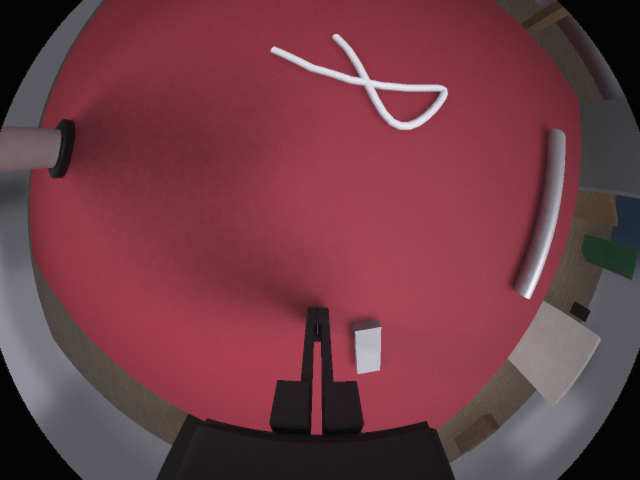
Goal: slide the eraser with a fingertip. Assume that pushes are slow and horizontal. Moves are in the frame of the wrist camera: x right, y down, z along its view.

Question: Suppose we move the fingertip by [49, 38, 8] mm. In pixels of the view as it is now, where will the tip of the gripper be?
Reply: [373, 351]

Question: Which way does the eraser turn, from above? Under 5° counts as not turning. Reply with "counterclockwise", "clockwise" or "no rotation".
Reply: clockwise

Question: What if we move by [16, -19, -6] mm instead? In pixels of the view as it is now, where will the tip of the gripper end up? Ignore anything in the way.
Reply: [339, 297]

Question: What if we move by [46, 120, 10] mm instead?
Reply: [361, 411]
